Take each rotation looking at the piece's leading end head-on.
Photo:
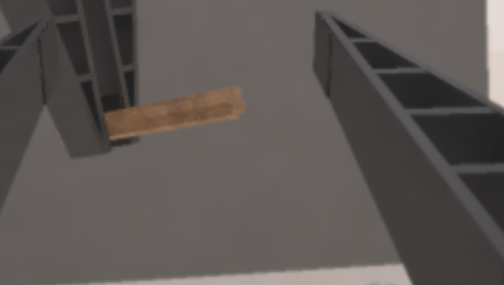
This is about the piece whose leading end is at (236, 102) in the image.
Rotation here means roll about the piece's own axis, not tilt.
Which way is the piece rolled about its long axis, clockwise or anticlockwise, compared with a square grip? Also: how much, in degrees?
clockwise, 30°
